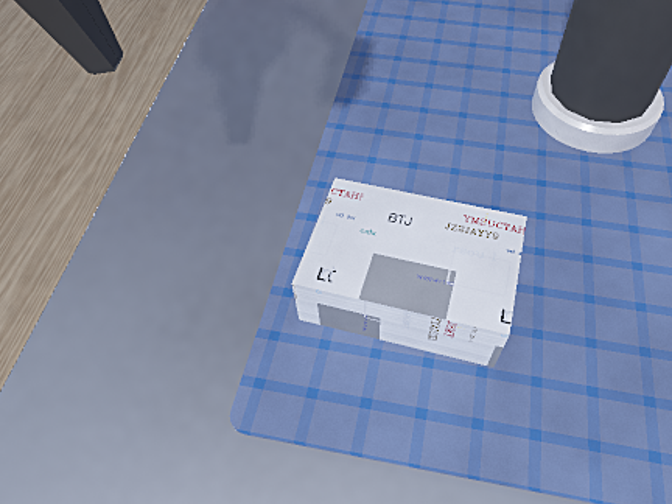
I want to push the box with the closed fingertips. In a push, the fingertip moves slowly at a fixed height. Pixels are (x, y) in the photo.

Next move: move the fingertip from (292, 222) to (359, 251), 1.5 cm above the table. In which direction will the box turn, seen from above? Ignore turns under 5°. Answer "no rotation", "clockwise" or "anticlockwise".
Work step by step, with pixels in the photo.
In the photo, it goes mostly right.
The center of mass is at (411, 268). Projected to the push's height, it's at (410, 273).
The push's line passes through the center of mass.
Pushing right, through the center of mass, slides it with almost no turn.
Answer: no rotation
